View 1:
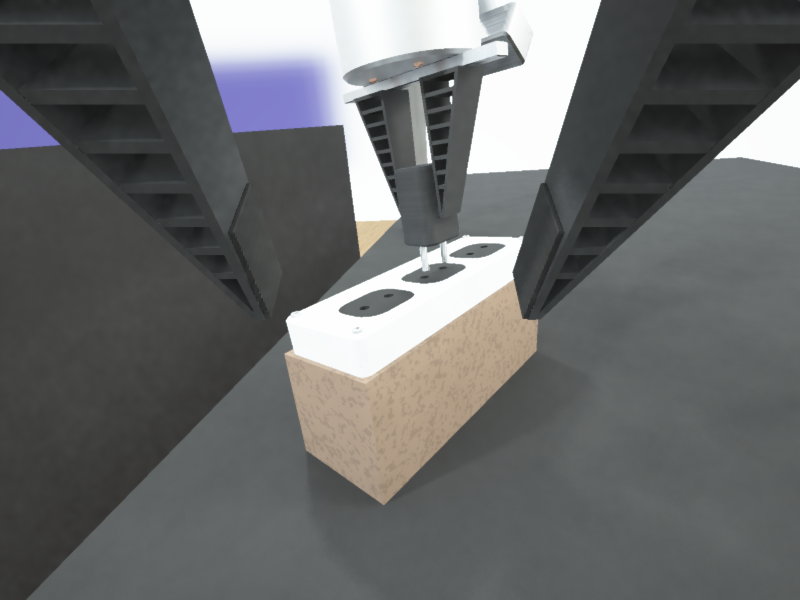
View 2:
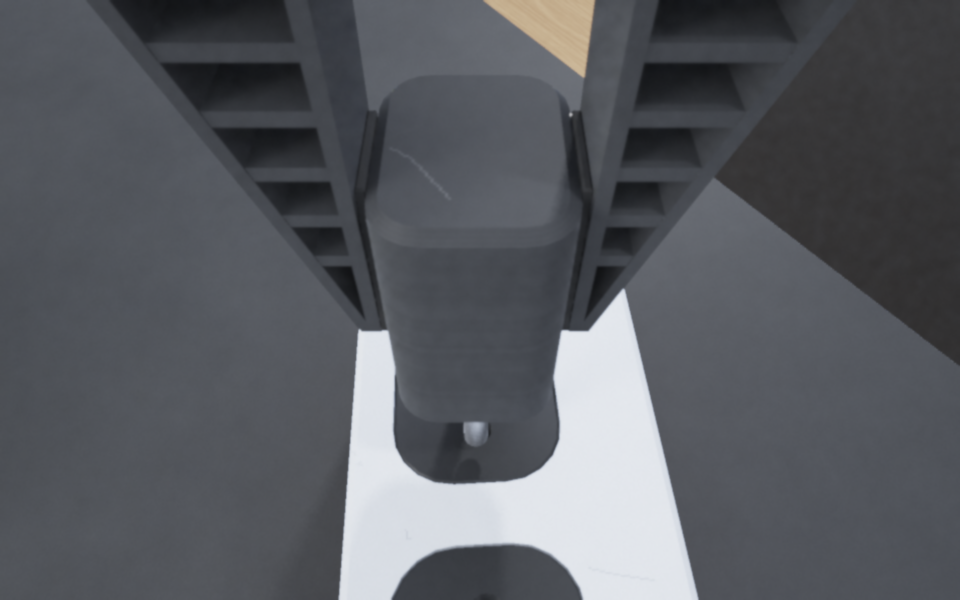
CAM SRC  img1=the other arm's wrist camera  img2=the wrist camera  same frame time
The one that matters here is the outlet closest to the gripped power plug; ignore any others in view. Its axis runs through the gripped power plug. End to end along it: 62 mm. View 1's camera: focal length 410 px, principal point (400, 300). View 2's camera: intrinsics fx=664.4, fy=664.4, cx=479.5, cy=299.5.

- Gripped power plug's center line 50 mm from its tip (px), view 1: (425, 185)
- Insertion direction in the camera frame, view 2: [0.00, 0.61, 0.79]
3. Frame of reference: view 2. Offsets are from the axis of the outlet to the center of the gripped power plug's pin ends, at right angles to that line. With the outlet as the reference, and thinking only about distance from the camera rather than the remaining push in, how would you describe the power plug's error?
Closer to the camera than the target
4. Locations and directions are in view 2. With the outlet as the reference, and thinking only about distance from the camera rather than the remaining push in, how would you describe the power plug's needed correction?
Further from the camera
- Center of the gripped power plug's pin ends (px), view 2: (476, 392)
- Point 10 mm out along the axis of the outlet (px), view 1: (431, 257)
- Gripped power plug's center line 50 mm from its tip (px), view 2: (474, 210)
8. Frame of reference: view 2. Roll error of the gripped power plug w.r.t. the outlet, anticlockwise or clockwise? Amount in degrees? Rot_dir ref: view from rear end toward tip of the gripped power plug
Clockwise, 3°
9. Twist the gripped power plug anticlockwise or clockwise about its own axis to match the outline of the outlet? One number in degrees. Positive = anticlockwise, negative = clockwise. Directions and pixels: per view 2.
3
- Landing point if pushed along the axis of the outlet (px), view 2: (476, 400)
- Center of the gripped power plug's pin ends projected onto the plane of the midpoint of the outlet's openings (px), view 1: (436, 270)
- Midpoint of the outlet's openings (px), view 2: (474, 387)
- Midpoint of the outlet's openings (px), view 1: (433, 272)
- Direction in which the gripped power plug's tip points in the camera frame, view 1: [0.15, 0.93, 0.34]
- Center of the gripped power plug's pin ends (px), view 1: (435, 266)
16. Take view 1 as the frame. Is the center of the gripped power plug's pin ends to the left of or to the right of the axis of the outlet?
Right
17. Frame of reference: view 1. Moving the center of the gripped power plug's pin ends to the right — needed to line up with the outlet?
No
